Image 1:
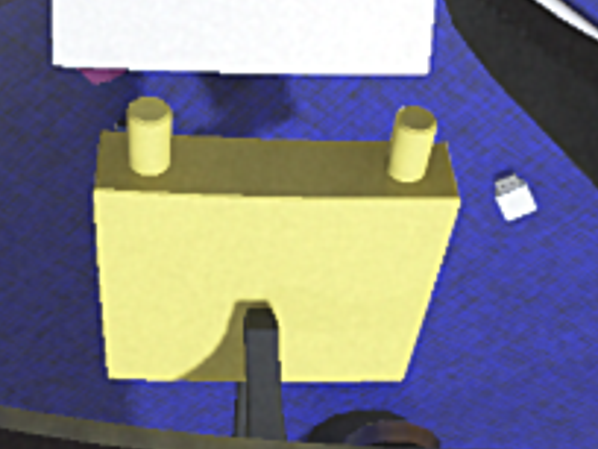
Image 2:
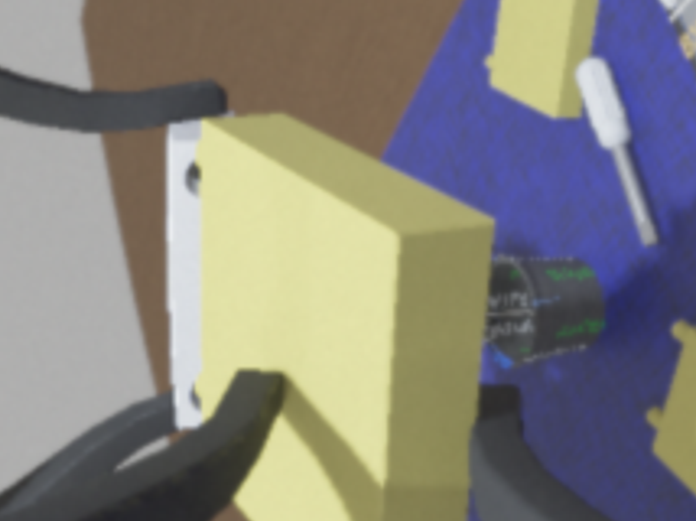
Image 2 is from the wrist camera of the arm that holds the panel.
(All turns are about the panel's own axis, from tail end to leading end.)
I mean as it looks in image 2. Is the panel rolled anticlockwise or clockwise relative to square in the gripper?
Clockwise

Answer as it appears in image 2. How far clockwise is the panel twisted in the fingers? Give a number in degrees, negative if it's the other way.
1.7

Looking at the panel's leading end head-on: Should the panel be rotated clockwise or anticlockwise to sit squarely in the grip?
Clockwise
